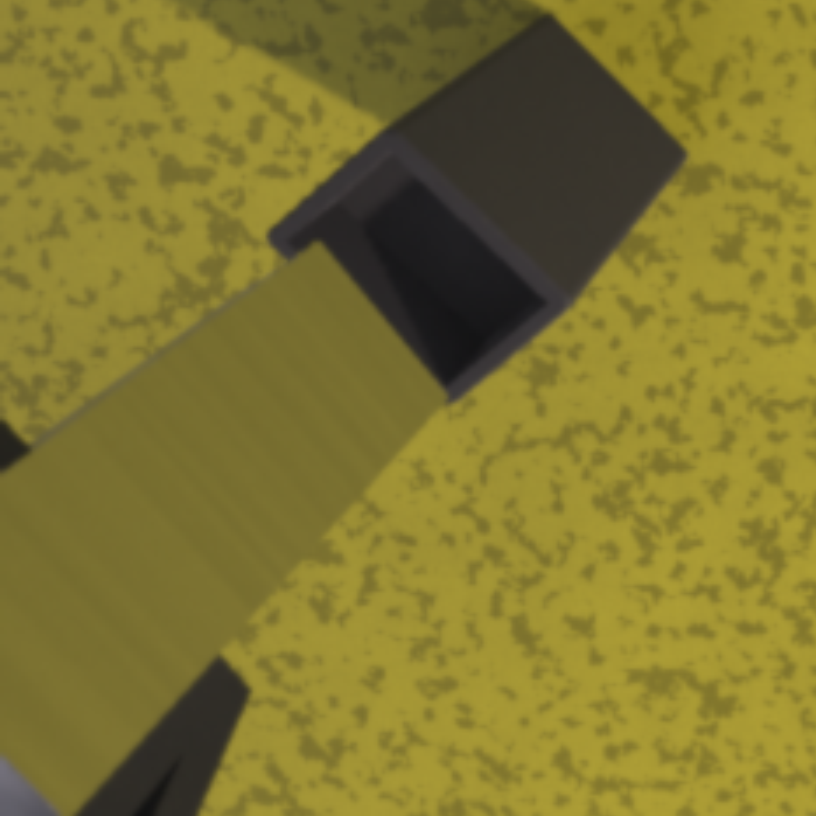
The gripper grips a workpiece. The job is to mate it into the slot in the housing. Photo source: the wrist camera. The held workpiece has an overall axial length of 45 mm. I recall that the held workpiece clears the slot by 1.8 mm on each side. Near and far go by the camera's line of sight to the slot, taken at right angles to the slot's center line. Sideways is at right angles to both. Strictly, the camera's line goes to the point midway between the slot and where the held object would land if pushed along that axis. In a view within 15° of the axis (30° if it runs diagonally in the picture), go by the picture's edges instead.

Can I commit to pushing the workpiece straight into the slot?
Not yet. Turn the workpiece 7.3 degrees counterclockwise, as seen from its rear end. Then push it straight in.
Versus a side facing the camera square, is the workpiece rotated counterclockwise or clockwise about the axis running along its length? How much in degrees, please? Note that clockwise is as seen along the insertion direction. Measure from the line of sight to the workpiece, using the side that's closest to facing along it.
clockwise, 8.3 degrees
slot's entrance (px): x=417, y=272
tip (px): x=334, y=352
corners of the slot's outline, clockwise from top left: x=285, y=241, x=388, y=150, x=548, y=303, x=445, y=388
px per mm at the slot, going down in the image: 10.4
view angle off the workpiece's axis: 39.7 degrees
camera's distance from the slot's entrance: 15.4 cm
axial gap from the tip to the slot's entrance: 15.6 mm
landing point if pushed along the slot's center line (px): x=423, y=267
